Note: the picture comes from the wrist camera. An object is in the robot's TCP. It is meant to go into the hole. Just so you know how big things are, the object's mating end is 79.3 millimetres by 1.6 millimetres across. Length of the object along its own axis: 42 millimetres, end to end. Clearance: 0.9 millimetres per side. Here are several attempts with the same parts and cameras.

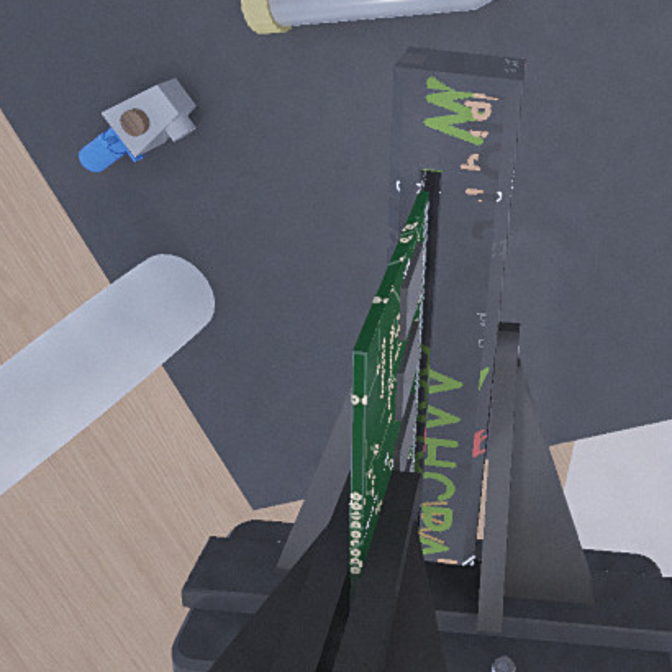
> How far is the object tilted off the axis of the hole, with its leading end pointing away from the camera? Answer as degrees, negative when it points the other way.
0
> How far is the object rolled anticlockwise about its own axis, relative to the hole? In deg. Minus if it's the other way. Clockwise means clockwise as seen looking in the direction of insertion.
0
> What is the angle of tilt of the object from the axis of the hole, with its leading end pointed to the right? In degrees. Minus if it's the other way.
0
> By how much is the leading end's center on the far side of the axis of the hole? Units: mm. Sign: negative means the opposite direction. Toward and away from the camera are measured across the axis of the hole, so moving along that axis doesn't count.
0.0
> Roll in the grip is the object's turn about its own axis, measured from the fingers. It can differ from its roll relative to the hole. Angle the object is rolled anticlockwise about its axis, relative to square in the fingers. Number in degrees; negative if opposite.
0

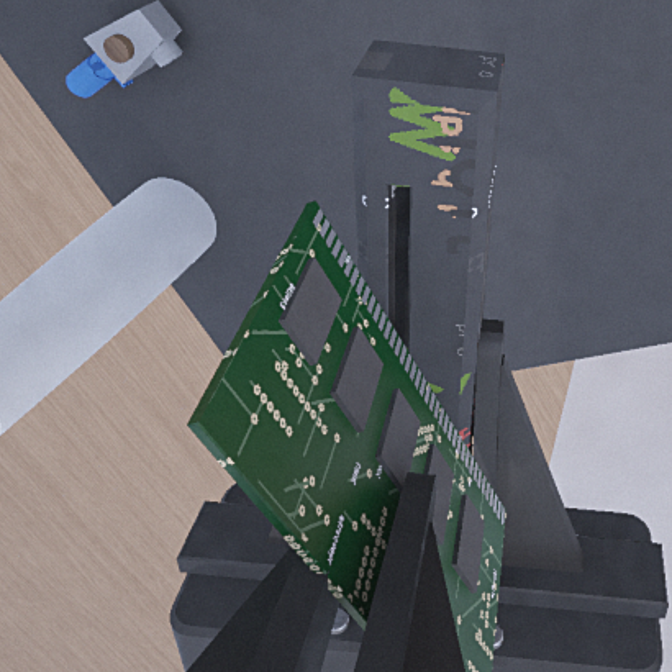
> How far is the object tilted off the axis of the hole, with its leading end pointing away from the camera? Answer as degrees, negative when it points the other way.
0
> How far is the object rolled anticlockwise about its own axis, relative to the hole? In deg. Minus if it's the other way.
26
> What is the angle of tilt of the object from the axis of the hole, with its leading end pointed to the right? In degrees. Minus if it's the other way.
0
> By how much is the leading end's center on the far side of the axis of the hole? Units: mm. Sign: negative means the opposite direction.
-1.7
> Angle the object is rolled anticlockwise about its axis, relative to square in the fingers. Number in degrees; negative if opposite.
26

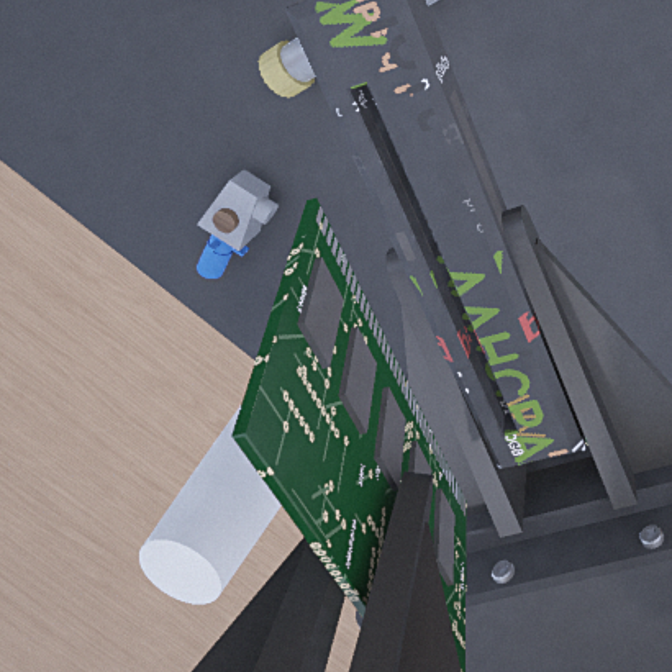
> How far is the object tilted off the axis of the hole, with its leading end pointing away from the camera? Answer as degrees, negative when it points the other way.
-8
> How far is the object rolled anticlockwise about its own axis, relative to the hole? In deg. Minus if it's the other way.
-5
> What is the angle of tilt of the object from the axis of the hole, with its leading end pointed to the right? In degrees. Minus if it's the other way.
-8
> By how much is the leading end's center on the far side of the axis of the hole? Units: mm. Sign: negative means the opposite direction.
9.9
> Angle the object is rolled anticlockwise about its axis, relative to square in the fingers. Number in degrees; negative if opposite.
19

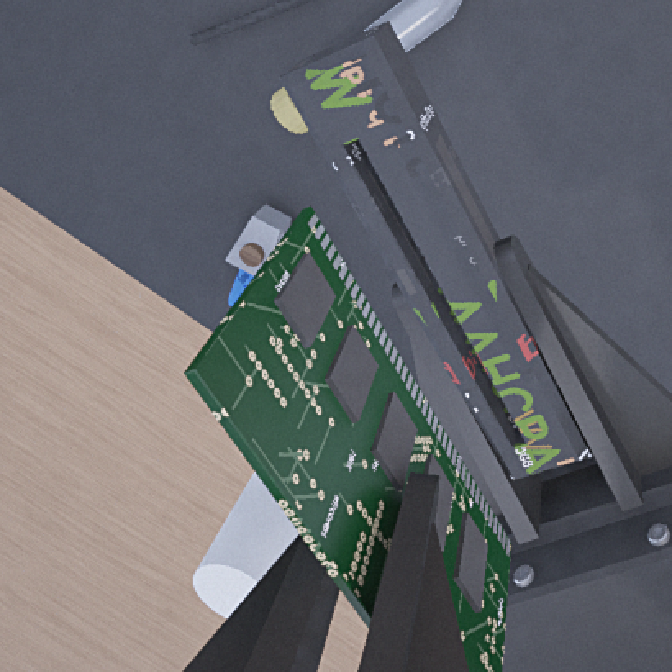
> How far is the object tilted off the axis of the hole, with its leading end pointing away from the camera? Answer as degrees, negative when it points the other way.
0
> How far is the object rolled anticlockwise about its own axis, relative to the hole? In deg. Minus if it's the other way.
0
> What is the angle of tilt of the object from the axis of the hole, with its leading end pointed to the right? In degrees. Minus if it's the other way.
0
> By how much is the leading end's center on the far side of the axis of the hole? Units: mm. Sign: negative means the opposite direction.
0.4
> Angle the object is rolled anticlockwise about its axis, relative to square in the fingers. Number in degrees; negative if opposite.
30

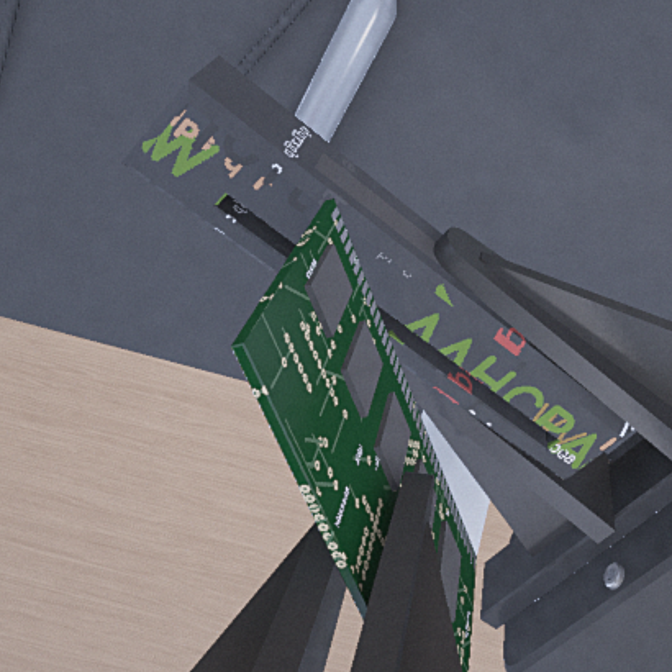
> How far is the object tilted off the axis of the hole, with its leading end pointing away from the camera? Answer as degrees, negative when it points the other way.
5
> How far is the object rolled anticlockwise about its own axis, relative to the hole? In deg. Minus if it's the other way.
-30
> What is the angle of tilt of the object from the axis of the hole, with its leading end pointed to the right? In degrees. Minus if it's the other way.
1
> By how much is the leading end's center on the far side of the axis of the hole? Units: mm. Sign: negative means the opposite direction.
5.4
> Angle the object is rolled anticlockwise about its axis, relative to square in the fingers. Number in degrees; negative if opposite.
22

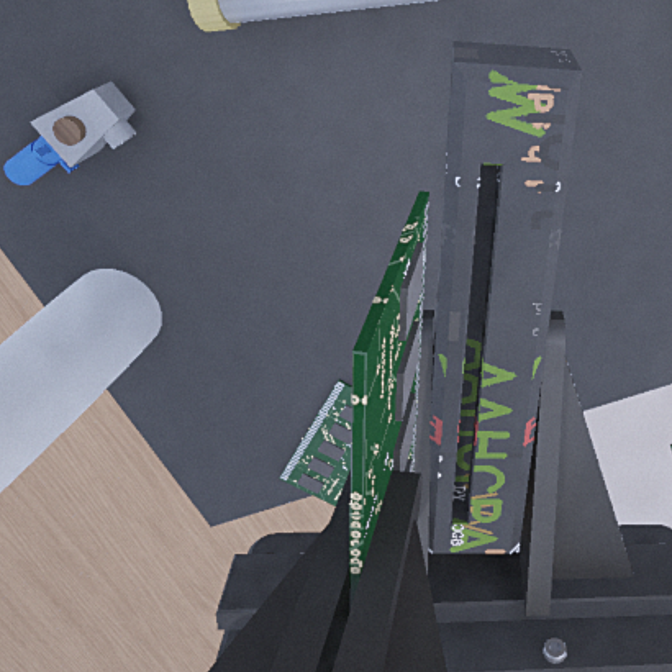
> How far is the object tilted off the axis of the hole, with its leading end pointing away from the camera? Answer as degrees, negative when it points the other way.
1
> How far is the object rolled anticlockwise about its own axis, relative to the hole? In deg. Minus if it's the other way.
0
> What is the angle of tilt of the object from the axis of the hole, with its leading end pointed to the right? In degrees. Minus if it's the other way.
8
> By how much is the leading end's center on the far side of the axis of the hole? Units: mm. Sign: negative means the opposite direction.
1.4
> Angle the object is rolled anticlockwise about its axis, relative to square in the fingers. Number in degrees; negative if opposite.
0
